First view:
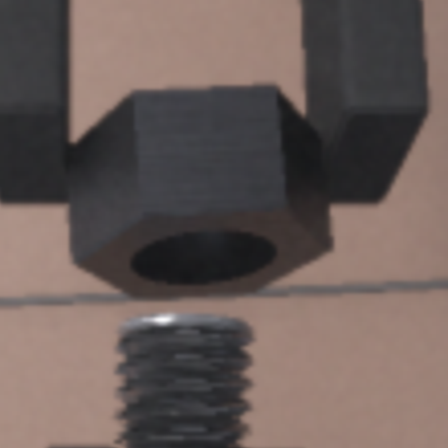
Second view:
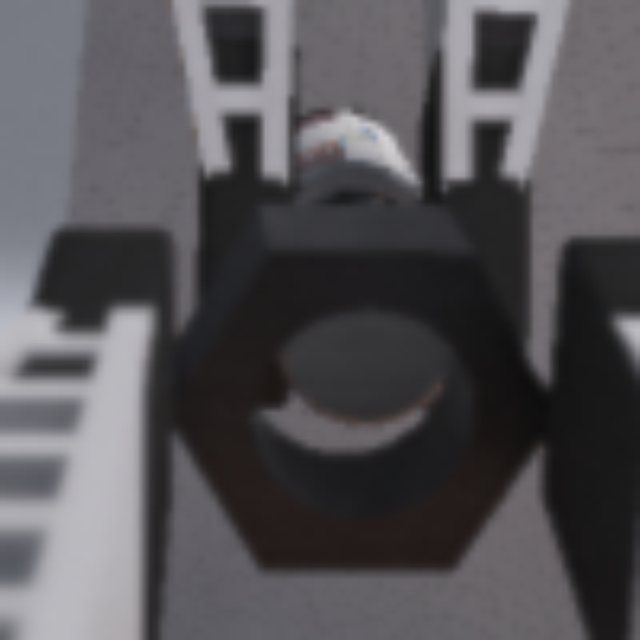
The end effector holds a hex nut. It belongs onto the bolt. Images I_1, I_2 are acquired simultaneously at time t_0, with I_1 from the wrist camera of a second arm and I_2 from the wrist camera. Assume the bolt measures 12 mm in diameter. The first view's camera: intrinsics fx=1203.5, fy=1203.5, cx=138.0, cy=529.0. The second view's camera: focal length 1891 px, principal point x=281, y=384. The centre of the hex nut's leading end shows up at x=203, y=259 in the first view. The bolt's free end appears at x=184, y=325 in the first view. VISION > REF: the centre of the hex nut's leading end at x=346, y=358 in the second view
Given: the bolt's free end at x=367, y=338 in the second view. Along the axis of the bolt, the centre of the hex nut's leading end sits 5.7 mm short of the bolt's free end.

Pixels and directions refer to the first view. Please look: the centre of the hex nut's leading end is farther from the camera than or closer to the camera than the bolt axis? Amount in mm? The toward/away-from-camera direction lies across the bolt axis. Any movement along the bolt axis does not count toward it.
0 mm

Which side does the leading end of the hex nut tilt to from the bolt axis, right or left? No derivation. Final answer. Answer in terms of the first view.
right

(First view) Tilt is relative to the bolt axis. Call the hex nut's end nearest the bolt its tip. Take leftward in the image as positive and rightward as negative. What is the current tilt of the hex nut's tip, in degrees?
-5.3°

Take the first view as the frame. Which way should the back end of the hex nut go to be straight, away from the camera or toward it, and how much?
Toward the camera, 7.4 degrees.
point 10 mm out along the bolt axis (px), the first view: x=186, y=206
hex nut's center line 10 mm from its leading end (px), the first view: x=194, y=146
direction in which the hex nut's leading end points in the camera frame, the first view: [0.07, 0.99, -0.15]
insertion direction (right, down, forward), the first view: [-0.02, 1.00, -0.02]
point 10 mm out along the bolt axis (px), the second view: x=373, y=369
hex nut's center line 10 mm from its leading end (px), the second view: x=364, y=415
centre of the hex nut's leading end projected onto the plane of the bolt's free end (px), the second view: x=344, y=341
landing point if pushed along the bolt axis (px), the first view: x=202, y=326
